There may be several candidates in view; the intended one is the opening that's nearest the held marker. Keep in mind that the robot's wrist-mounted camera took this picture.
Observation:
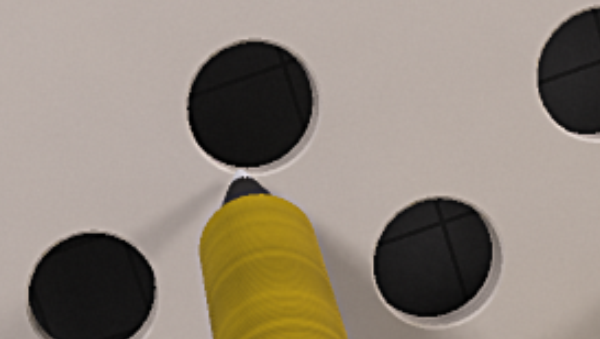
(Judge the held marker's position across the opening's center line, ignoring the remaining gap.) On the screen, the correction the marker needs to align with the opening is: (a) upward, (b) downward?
(a) upward
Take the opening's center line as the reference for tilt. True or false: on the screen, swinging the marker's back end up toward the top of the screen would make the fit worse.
False
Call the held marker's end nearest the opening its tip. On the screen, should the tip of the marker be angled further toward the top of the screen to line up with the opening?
No
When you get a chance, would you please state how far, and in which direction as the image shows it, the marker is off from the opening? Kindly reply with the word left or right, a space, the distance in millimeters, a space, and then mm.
left 1.7 mm
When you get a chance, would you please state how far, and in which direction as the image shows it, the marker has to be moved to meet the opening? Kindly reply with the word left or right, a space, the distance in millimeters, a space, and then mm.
right 1.7 mm
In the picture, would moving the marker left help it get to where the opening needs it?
No
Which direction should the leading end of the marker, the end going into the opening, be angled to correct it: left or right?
left
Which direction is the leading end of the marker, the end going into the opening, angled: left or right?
right
